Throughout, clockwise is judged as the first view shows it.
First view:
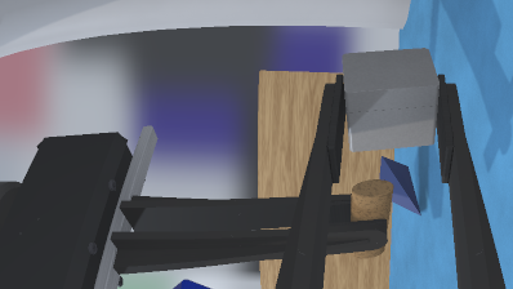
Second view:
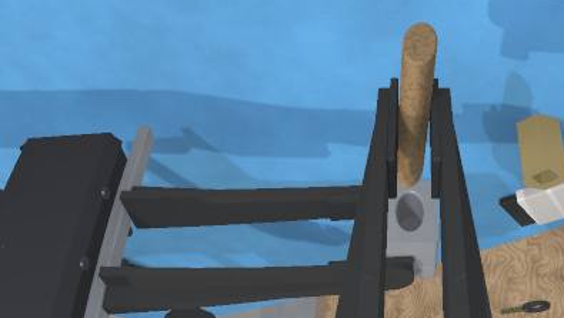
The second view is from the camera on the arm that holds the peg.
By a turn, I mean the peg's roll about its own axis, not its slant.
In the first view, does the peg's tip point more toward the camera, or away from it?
toward
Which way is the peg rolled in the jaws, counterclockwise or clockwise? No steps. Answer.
counterclockwise
